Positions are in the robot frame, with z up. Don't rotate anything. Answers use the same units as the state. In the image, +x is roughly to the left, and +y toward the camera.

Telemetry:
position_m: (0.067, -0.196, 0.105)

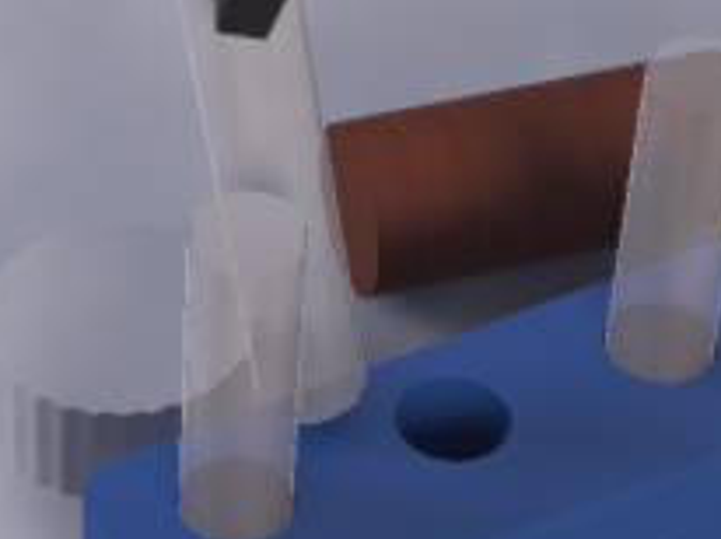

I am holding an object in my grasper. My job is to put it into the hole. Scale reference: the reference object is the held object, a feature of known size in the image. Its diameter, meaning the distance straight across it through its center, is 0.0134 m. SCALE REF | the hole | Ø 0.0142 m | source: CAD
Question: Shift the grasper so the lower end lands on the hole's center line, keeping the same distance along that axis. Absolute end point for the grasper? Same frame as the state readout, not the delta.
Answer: (0.050, -0.195, 0.105)
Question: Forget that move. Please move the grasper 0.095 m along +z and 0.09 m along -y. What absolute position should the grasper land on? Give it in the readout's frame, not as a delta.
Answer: (0.067, -0.286, 0.200)
